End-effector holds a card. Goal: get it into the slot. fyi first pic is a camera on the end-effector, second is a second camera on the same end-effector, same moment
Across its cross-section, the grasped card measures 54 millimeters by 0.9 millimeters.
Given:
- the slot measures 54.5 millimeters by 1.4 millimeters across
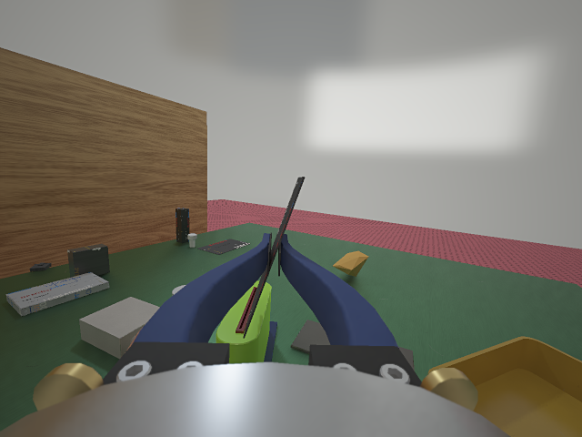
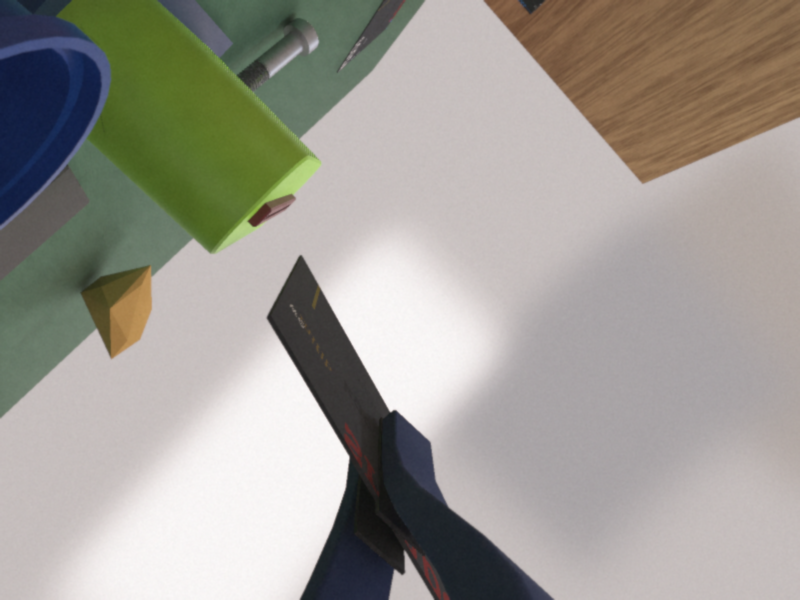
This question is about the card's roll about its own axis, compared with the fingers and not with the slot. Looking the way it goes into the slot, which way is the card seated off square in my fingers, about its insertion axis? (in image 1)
Clockwise
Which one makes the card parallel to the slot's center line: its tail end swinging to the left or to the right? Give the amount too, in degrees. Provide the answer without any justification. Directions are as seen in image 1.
left, 17 degrees
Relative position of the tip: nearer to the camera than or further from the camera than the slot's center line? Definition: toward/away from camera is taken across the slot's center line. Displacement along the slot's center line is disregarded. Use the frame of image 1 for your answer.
nearer
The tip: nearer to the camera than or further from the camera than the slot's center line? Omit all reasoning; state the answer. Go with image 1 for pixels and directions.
nearer
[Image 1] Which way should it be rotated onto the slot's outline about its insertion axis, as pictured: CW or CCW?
CW
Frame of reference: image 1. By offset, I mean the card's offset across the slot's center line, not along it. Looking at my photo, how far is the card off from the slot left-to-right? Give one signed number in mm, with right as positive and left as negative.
+1.3 mm
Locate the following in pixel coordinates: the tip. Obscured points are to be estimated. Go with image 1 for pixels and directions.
(251, 310)
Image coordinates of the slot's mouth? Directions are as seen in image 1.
(249, 305)
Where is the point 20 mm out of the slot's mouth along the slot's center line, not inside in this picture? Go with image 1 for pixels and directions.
(250, 279)
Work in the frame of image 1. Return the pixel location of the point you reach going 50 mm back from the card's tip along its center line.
(279, 235)
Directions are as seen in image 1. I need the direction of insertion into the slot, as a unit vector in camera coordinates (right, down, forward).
[-0.06, 0.98, 0.18]
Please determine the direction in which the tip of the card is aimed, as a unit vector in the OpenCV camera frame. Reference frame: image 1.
[-0.35, 0.93, 0.14]
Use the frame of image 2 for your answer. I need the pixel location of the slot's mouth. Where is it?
(279, 210)
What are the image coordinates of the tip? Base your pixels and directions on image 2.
(287, 279)
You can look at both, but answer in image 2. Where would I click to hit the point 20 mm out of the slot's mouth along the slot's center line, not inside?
(341, 270)
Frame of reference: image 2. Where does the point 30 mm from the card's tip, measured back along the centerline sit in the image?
(358, 402)
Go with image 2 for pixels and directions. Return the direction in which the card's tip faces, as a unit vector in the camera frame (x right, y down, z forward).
[-0.46, -0.86, -0.24]
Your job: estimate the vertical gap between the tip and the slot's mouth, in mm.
11.2 mm
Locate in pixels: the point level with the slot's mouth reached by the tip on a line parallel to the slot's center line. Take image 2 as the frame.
(245, 239)
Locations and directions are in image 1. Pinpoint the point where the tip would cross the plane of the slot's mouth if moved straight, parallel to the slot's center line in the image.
(250, 326)
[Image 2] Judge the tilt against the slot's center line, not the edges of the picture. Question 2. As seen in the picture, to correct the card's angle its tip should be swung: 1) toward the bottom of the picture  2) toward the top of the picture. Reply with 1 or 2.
1
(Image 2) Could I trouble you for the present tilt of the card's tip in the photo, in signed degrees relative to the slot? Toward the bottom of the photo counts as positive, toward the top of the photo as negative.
-17°
